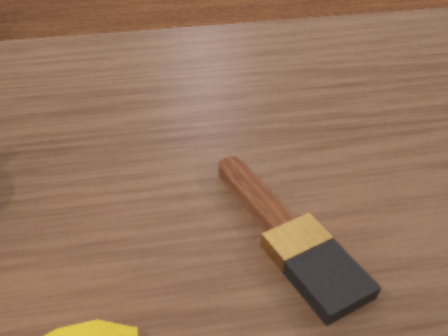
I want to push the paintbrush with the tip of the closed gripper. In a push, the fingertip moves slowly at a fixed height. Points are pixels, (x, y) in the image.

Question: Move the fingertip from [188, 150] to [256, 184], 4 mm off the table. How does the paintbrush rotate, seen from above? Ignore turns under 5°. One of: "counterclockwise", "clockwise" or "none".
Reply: clockwise
